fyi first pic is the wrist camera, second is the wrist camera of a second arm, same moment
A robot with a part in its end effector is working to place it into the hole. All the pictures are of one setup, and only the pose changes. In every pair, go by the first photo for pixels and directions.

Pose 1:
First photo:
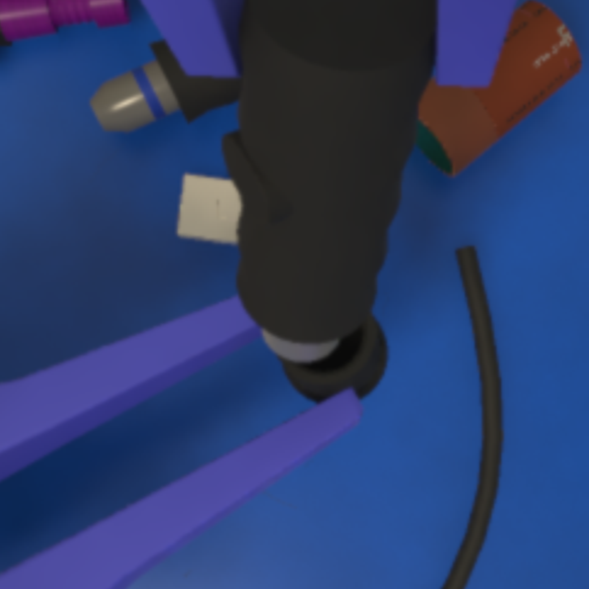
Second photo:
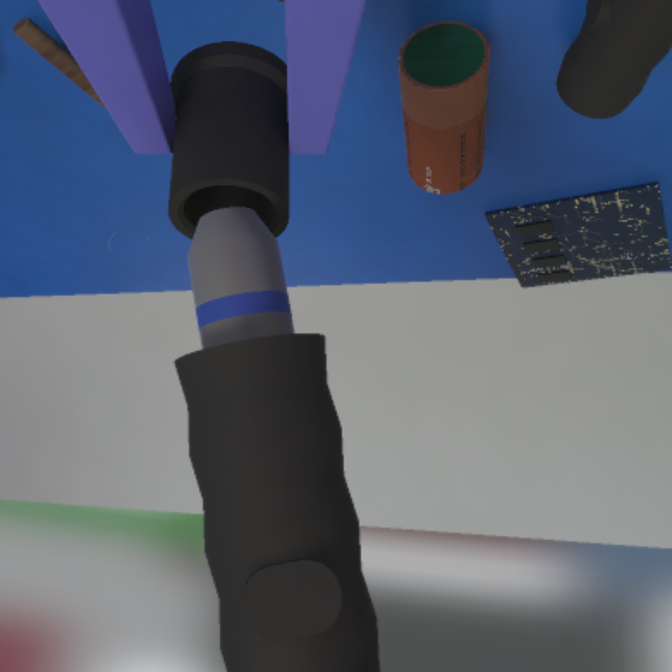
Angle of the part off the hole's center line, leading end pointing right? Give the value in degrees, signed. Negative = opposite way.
-9

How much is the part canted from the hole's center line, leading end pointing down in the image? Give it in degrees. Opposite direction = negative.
17

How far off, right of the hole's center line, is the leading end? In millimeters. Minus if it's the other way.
-4.2

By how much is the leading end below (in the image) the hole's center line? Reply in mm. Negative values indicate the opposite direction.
2.1

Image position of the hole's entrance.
(323, 332)

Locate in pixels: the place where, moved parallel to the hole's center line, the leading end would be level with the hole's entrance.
(302, 342)

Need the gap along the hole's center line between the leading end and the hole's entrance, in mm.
3.4 mm

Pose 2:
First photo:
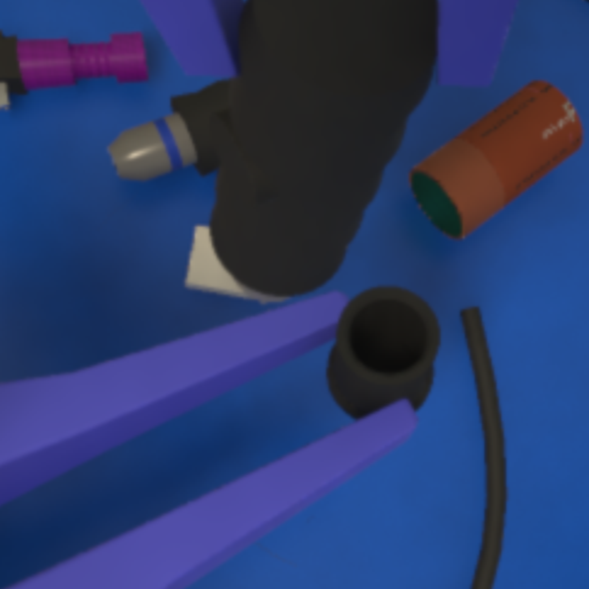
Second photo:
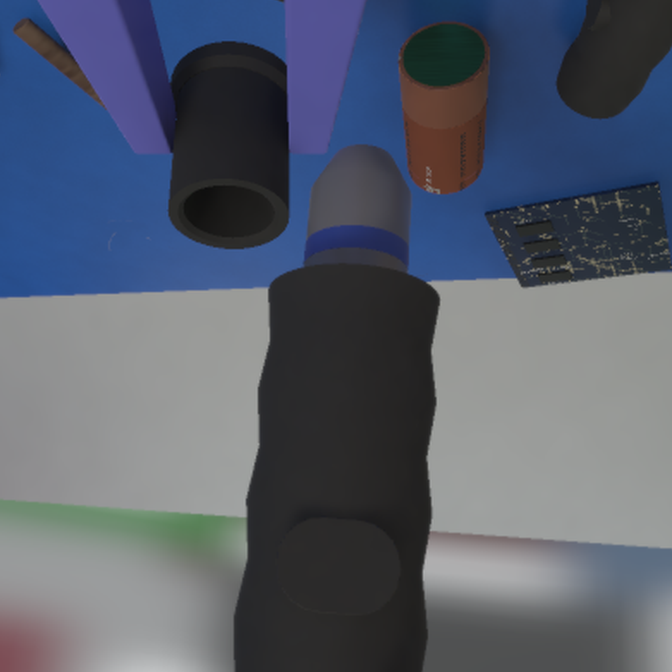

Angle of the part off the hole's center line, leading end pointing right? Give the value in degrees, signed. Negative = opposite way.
-9

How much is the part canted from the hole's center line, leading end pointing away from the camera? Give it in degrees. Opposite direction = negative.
1

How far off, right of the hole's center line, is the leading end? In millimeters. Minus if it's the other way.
-24.2

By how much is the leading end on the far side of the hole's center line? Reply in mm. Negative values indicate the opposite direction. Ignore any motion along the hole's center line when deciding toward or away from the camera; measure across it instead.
10.6

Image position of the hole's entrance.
(388, 334)

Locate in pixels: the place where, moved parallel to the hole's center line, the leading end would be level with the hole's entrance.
(266, 277)

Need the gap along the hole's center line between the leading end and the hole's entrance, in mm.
0.8 mm

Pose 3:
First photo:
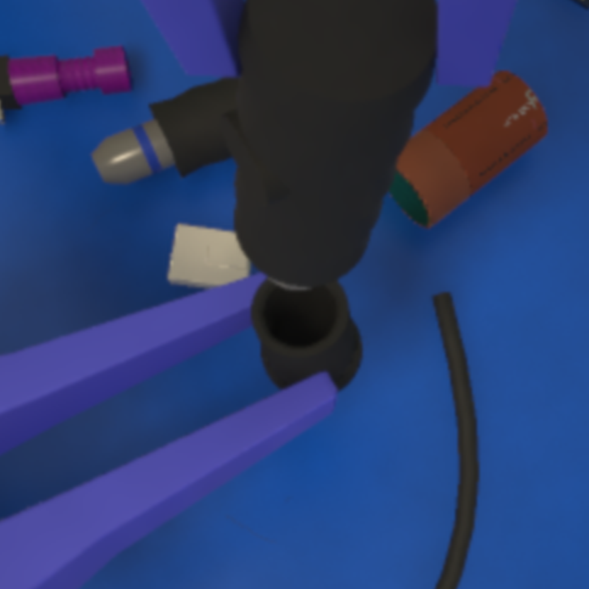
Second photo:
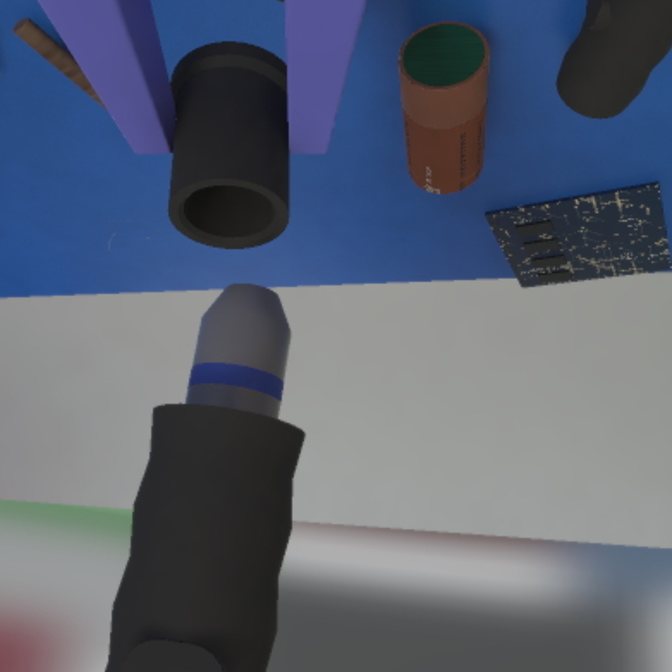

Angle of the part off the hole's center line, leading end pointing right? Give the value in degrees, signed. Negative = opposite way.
-9

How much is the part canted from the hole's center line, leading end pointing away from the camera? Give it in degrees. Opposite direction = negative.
7

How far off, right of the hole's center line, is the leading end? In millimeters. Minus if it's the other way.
1.8

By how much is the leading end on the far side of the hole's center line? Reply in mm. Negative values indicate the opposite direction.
4.6

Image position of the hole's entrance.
(299, 310)

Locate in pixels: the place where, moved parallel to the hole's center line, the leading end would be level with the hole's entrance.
(302, 288)

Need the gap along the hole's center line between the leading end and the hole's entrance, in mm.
13.5 mm

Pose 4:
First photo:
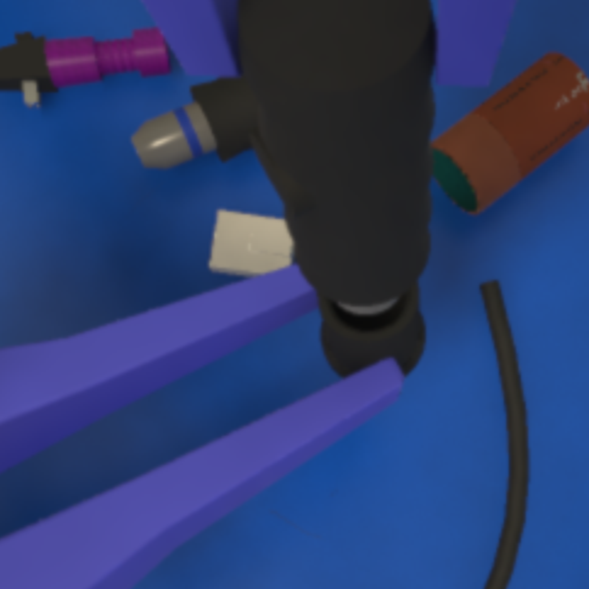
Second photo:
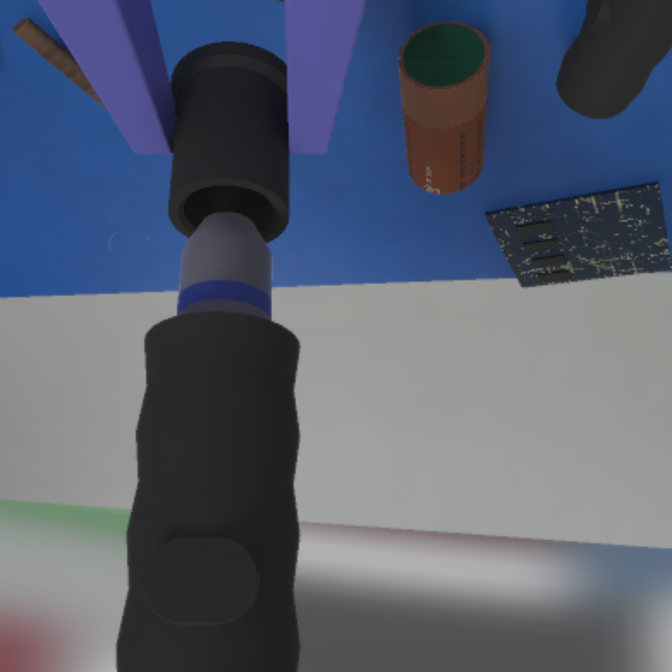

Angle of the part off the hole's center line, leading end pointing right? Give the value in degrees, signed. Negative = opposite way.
0

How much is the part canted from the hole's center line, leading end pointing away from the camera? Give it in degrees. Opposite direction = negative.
0

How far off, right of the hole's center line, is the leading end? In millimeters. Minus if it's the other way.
0.0

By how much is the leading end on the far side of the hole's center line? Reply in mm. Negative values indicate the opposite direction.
0.0

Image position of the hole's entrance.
(368, 292)

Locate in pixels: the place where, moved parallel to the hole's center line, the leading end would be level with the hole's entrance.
(368, 292)

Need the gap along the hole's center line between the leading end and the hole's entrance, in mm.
2.2 mm
